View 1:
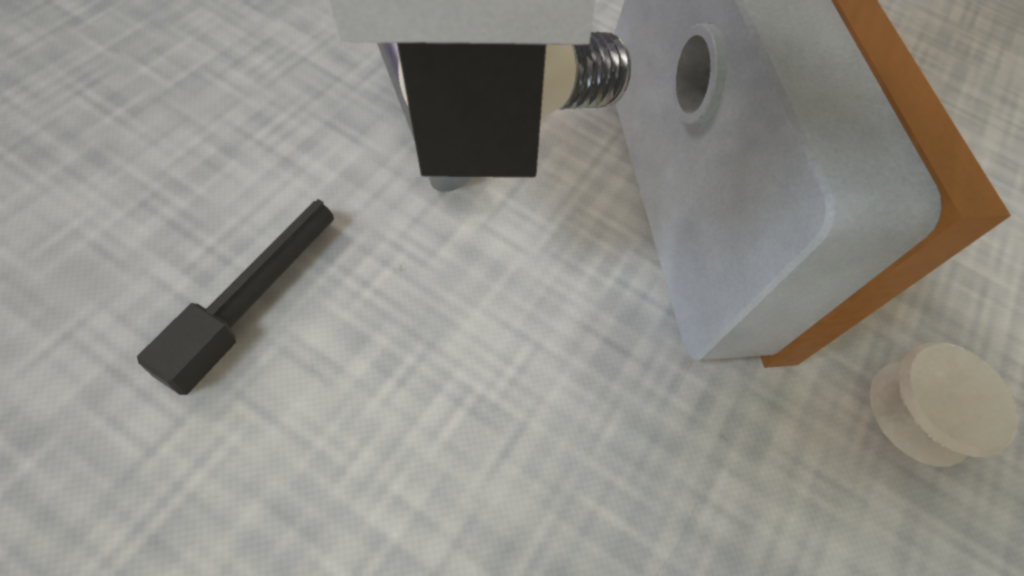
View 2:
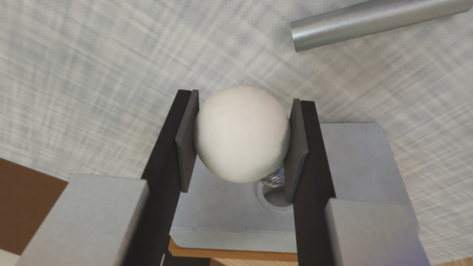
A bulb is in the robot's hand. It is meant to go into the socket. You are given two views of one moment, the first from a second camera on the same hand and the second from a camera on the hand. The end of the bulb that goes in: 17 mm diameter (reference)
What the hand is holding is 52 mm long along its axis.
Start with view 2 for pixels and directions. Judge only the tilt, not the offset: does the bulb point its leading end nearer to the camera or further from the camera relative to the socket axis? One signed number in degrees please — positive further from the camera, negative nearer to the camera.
18
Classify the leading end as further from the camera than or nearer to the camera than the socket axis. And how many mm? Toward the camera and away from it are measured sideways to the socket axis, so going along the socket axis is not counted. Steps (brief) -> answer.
View 2: leading end at (275, 168), socket at (281, 190)
View 1: leading end at (607, 70), socket at (692, 75)
Let g be the gap along the axis, d the offset away from view 2's camera, and s the offset to the right in view 2
s ≈ -2.9 mm
In view 2 it looks 8.8 mm out along the axis: 0.52 g + 0.85 d + 0.02 s = 8.8
In view 1 it looks 19.3 mm out along the axis: 0.9 g + 0.31 d + 0.31 s = 19.3
Solving: g = 23.9 mm, d = -4.2 mm
Answer: Nearer, 4.2 mm
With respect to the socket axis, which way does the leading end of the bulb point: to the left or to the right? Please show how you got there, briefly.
Leading end at (275, 168)
50 mm back along its center line: (222, 114)
If it were straight, that would be at (277, 71)
The difference has a component of 50.7 px to the left
At about 3.4 px/mm, that's 50.7 / 3.4 = 14.9 mm
Its tail end leans asin(14.9 / 50) = 17° that way, so its leading end points to the right
Answer: Right
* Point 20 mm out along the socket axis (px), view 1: (615, 74)
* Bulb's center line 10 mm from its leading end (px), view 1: (575, 70)
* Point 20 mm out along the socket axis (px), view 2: (282, 166)
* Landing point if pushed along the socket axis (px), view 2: (274, 197)
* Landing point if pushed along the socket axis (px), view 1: (701, 71)
